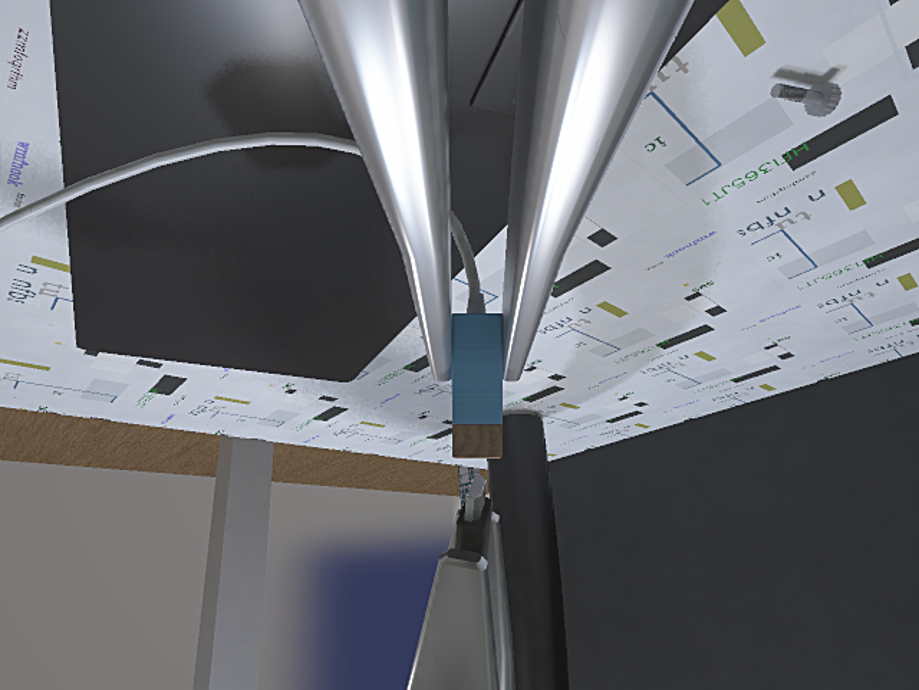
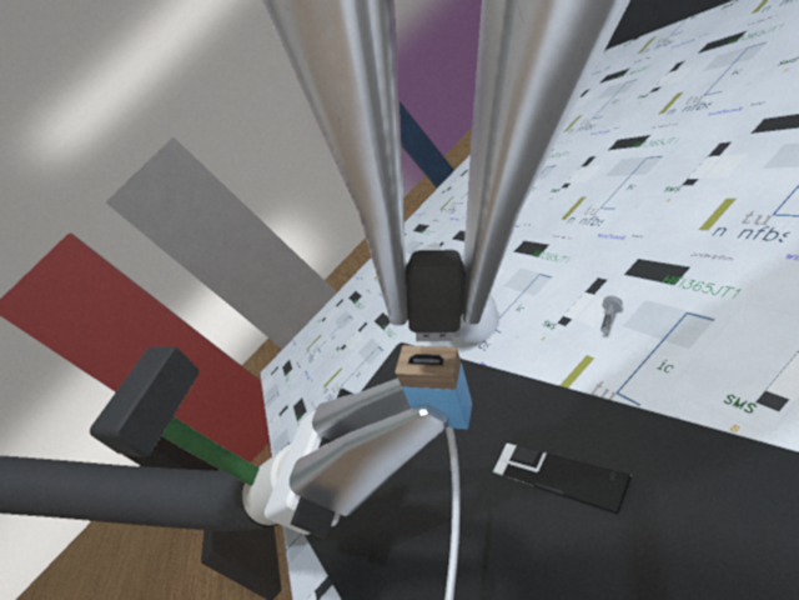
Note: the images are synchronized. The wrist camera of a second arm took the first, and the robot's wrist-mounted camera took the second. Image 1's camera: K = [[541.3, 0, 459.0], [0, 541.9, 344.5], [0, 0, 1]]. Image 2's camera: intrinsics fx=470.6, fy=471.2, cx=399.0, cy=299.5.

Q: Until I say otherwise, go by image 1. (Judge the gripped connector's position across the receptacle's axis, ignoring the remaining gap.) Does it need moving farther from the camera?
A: No.

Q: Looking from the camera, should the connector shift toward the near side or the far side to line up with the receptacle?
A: Near side

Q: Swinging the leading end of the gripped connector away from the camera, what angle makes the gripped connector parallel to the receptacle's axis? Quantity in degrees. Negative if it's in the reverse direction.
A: 13

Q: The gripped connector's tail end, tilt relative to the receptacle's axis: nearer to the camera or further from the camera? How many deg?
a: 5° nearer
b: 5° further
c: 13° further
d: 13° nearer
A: c

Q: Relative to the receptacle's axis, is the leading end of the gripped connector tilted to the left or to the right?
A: right

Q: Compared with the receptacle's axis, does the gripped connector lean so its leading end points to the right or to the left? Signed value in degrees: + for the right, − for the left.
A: 4

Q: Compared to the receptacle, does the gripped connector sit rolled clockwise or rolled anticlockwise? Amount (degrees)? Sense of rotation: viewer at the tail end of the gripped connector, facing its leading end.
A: 12° anticlockwise
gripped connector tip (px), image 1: (477, 486)
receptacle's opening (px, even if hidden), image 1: (476, 448)
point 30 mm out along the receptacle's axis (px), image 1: (475, 541)
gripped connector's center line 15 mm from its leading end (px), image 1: (474, 525)
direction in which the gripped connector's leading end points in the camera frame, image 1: [0.05, -0.96, -0.28]
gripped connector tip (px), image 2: (433, 337)
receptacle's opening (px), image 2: (426, 359)
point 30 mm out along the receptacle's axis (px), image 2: (408, 310)
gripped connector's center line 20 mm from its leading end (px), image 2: (434, 305)
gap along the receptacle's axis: 0.0141 m
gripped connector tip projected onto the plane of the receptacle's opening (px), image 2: (440, 359)
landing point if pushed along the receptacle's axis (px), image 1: (477, 443)

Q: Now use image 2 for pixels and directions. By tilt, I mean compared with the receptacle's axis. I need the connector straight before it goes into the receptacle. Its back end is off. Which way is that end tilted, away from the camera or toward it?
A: Toward the camera.

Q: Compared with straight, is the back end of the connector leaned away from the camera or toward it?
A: Toward the camera
